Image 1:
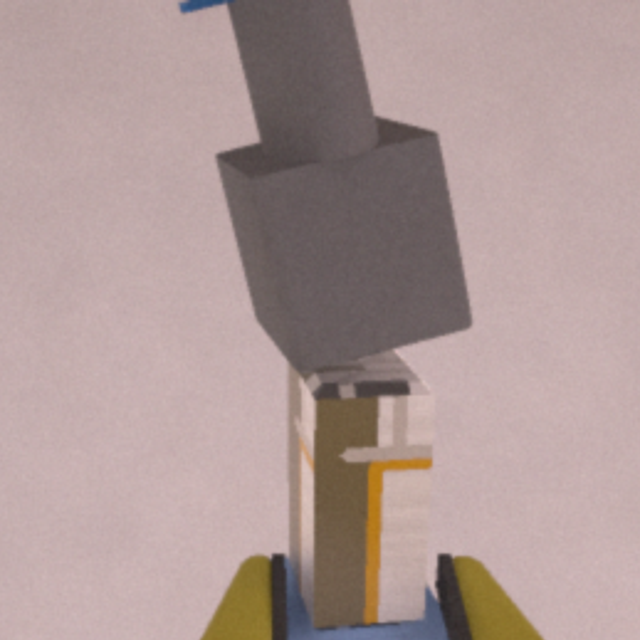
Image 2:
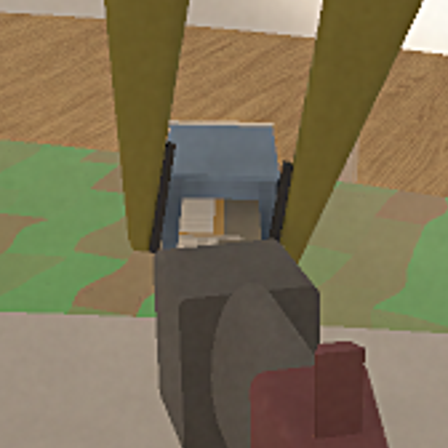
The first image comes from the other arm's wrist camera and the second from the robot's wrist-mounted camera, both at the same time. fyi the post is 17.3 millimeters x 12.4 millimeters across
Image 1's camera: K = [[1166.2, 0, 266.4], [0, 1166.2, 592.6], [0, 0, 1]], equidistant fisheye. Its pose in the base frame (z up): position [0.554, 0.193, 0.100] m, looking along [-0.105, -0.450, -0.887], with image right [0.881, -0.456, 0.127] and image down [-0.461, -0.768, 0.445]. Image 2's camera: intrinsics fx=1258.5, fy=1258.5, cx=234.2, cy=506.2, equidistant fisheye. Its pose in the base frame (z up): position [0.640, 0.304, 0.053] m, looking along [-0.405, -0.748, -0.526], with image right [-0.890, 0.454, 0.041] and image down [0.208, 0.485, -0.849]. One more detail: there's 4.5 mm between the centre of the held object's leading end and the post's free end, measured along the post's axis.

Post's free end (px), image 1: [357, 363]
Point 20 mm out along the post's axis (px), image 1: [359, 177]
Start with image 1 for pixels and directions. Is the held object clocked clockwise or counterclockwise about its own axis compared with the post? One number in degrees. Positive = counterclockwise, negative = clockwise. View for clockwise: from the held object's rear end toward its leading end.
3
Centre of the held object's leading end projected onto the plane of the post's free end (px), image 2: [218, 307]
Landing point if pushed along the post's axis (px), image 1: [357, 363]
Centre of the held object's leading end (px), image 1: [357, 322]
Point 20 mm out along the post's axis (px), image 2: [218, 365]
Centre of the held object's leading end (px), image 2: [218, 319]
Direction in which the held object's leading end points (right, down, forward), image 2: [-0.23, -0.50, 0.84]
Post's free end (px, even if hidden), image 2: [218, 308]
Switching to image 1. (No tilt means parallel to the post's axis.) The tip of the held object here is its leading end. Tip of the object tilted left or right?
Right
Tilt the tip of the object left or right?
Left
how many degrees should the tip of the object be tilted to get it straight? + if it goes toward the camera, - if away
+3°
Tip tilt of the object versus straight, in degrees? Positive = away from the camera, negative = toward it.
+3°
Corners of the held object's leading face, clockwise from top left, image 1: [254, 319], [406, 278], [477, 327], [297, 376]
